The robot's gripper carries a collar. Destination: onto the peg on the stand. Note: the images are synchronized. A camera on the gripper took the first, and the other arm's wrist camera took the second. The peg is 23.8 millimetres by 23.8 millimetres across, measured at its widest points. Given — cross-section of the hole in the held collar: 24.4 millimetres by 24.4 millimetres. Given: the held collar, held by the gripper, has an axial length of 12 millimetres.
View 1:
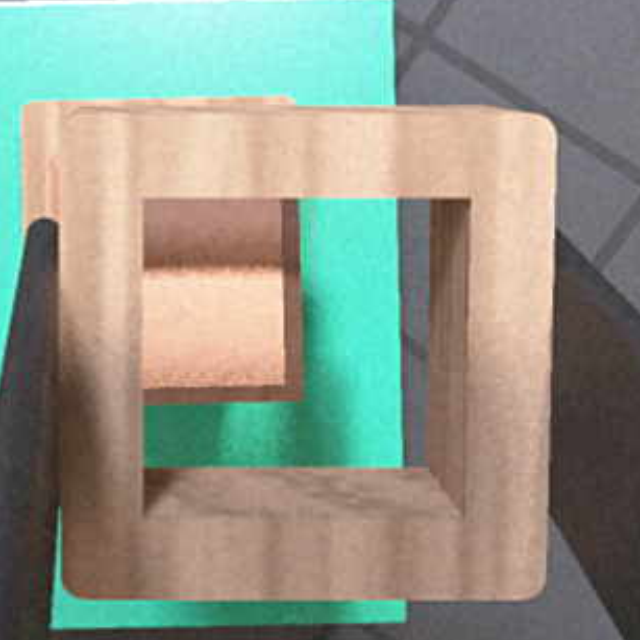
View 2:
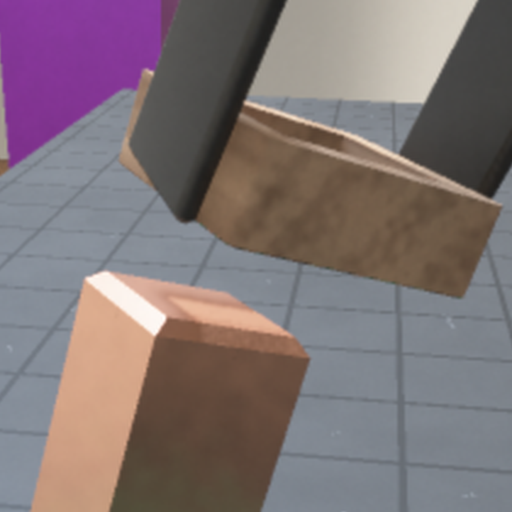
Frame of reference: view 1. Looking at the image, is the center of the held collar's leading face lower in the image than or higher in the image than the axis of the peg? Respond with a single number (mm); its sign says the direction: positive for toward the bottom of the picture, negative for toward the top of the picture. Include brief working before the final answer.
Leading end at (284,324), peg at (177,281)
Gap along the axis ≈ 12.5 mm
Pushed straight on, it lands at (267,305)
Its miss has a component of 23.7 px toward the bottom of the picture
Scale that way ≈ 10.66 px/mm
Offset = 23.7 / 10.66 = 2.2 mm
Answer: 2.2
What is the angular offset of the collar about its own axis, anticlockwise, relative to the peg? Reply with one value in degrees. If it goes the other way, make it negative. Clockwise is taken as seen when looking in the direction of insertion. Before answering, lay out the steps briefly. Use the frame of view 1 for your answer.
Across its leading end, its midline runs from (65,324) to (502,324)
Matched to the peg, that would run from (65,329) to (502,320)
So it's rolled about 1° clockwise
Answer: -1
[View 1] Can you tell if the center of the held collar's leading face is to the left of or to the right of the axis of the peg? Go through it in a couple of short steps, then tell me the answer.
Leading end at (284,324), peg at (177,281)
Gap along the axis ≈ 12.5 mm
Pushed straight on, it lands at (267,305)
Its miss has a component of 90.8 px to the right
Scale that way ≈ 10.64 px/mm
Offset = 90.8 / 10.64 = 8.5 mm
Answer: right
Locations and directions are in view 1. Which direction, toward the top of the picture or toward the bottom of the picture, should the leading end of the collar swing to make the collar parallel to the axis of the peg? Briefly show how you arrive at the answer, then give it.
Leading end at (284,324)
10 mm back along its center line: (300,352)
If it were straight, that would be at (299,343)
The difference has a component of 8.4 px toward the bottom of the picture
At about 13.01 px/mm, that's 8.4 / 13.01 = 0.6 mm
Its rear end leans asin(0.6 / 10) = 3° that way, so its leading end points toward the top of the picture
Answer: down
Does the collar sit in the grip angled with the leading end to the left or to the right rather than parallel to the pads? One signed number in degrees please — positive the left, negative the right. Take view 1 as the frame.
0
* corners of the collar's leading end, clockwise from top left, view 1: (64,105), (507,105), (498,539), (66,539)
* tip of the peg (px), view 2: (199,303)
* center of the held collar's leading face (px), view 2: (286,228)
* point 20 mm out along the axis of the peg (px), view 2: (240,154)
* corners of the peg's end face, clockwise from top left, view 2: (106,271), (226,292), (295,337), (166,317)
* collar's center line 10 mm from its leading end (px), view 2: (311,154)
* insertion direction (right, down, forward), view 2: [-0.28, 0.89, 0.36]
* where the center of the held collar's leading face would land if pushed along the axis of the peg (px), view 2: (259,318)
